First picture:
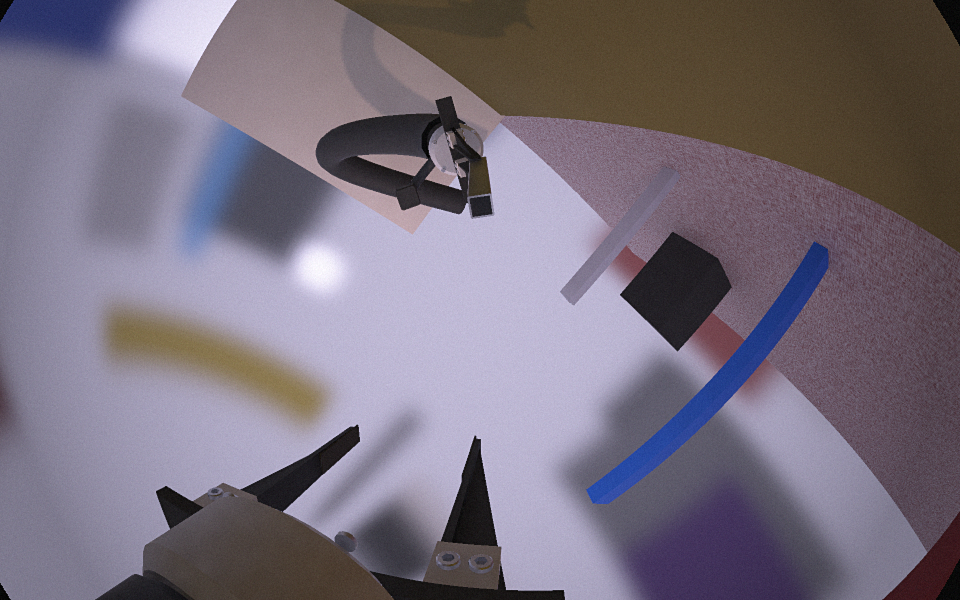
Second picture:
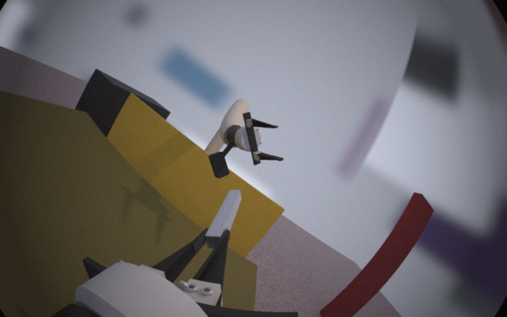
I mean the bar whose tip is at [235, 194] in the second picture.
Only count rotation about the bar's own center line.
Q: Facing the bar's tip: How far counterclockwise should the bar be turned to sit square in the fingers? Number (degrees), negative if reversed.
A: 5
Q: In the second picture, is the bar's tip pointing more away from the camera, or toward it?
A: away
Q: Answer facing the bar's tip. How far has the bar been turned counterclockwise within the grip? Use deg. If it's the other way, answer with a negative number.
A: -5
